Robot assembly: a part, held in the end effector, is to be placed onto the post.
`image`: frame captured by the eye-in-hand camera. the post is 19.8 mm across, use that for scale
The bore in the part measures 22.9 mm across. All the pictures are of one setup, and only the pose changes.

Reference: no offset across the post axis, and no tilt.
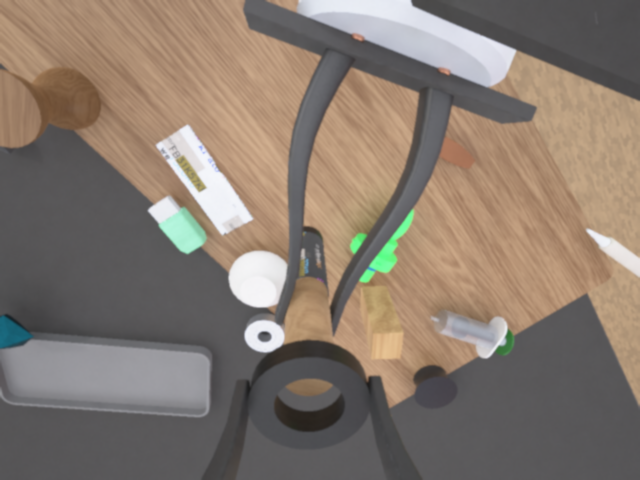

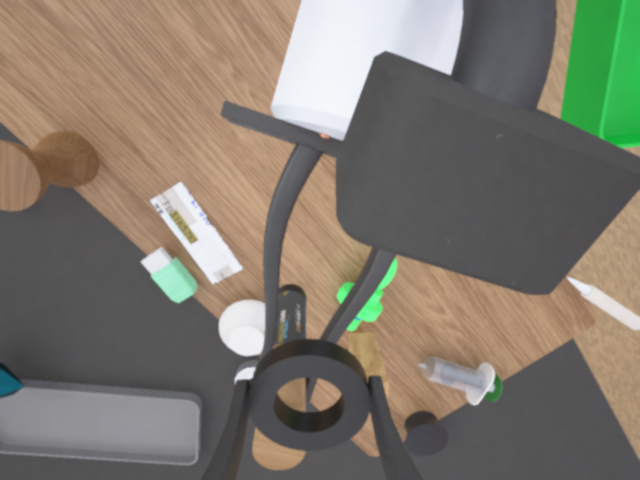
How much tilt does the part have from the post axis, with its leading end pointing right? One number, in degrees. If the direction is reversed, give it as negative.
2
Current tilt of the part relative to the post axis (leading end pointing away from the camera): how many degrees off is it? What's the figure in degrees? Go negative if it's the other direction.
-2
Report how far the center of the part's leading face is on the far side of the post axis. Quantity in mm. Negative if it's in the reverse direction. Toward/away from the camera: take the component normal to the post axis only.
-31
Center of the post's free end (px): (279, 450)
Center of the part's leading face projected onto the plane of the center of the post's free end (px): (309, 382)

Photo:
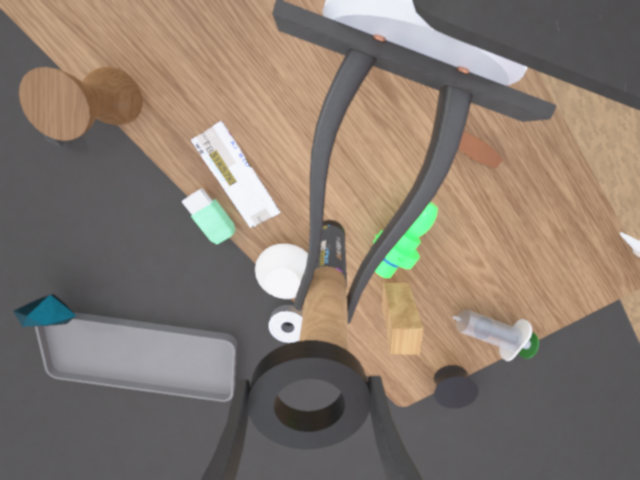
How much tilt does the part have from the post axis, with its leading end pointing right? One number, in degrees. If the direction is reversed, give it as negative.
-5
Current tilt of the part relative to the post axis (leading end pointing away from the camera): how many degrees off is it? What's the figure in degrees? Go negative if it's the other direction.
0
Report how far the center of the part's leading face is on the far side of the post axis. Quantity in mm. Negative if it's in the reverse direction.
1
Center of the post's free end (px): (322, 355)
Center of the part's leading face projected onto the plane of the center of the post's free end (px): (312, 355)

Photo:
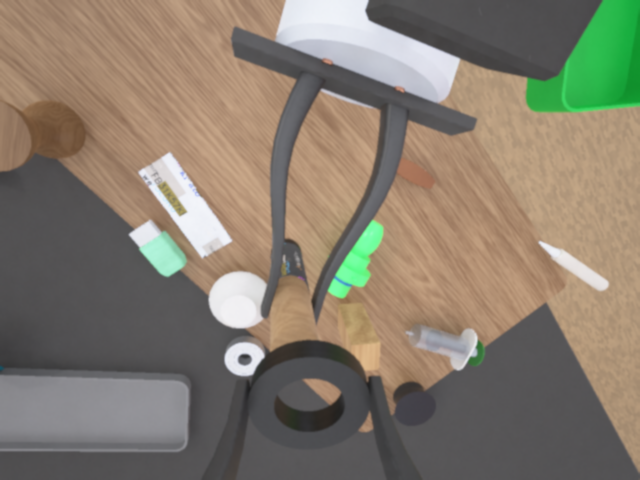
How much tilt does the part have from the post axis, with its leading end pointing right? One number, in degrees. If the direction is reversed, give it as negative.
5
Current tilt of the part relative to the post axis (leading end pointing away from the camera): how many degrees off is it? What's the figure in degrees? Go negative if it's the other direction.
-6
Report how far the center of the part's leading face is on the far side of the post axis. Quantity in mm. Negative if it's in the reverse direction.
1
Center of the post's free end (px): (295, 351)
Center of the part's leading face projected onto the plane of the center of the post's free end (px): (304, 353)
